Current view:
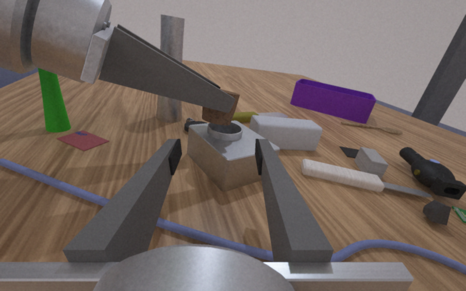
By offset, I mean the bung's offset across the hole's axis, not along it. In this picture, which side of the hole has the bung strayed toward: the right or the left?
It has strayed toward the left.
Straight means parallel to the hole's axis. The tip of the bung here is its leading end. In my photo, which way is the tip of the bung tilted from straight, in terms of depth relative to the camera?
Toward the camera
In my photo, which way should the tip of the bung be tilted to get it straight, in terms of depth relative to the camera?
Away from the camera
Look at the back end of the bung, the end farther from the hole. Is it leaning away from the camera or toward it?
Away
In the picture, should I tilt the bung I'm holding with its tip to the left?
No
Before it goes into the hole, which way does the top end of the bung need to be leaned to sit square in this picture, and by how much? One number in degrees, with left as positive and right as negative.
4°
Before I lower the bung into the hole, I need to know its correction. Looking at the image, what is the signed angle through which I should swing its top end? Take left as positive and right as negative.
4°
